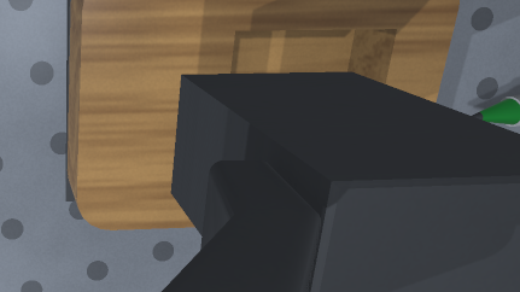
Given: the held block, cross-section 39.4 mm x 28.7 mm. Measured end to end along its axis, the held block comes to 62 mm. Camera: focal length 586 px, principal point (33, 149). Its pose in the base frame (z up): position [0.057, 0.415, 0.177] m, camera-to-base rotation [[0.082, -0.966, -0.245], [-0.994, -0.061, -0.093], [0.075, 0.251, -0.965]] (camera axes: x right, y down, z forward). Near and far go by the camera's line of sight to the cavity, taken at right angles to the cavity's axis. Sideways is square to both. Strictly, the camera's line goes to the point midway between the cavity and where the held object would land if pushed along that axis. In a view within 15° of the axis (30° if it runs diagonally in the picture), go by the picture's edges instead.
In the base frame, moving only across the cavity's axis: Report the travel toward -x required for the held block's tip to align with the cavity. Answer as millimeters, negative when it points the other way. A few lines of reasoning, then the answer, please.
Move toward the bottom of the picture ≈ -14.6 mm, along [-0.91, 0.41, -0.08]
Move further from the camera ≈ 19.4 mm, along [-0.41, -0.91, -0.05]
x: -14.6 × -0.91 + 19.4 × -0.41 = 5.3 mm
Answer: -5.3
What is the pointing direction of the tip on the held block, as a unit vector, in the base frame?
[0.09, 0.01, -1.00]
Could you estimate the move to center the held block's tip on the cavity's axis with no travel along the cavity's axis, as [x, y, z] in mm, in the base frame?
[5.4, -23.6, 0.3]
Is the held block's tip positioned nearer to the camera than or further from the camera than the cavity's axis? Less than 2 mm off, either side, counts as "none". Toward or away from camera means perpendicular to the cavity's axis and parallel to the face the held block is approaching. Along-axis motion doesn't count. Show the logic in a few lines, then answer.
Tip at (257, 132), cavity at (306, 92)
Gap along the axis ≈ 23.8 mm
Pushed straight in, it lands at (219, 105)
Its miss has a component of 64.4 px nearer to the camera
Scale that way ≈ 3.33 px/mm
Offset = 64.4 / 3.33 = 19.3 mm
Answer: nearer
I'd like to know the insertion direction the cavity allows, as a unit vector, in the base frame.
[0.09, 0.01, -1.00]
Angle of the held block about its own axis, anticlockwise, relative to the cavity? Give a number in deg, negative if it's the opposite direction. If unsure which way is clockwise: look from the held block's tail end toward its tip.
0
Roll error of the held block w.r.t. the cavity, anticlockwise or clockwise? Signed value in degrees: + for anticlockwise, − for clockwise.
0
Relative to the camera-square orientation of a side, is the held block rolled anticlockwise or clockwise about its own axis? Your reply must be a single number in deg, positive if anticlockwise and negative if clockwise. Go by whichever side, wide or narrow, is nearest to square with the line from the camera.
+35
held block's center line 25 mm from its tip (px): (313, 173)
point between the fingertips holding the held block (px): (391, 230)
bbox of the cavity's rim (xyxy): [221, 29, 397, 151]
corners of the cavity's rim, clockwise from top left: (235, 30), (397, 29), (372, 147), (221, 151)
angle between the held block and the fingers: 4°
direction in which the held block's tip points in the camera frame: [-0.07, -0.34, 0.94]
